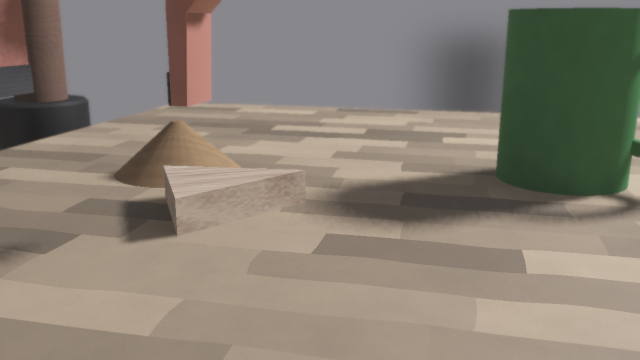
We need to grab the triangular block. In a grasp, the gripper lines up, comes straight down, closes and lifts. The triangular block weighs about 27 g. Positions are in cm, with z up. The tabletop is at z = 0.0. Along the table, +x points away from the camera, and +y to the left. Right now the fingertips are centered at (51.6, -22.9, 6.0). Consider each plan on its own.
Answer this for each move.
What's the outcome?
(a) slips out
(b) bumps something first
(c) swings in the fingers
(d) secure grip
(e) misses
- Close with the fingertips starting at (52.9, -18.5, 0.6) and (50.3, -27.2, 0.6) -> b
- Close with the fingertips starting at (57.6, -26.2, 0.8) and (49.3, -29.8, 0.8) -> d
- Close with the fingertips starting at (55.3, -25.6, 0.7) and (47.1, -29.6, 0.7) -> b
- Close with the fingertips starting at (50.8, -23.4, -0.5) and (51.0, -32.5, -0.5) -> b
